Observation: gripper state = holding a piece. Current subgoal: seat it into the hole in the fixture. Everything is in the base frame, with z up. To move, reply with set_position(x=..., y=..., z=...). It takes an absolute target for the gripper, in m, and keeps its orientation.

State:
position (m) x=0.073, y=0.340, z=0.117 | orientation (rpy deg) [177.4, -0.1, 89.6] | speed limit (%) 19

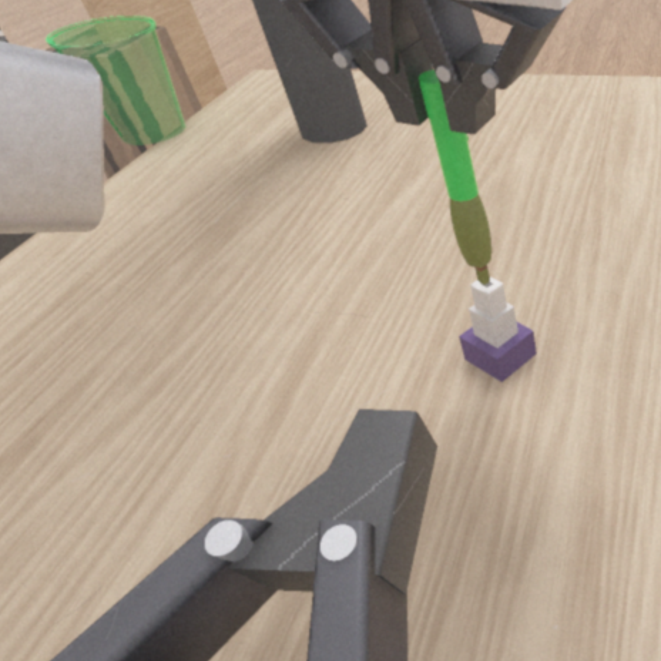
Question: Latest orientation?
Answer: [177.4, -0.1, 89.6]

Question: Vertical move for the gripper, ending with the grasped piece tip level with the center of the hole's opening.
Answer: set_position(x=0.073, y=0.340, z=0.114)
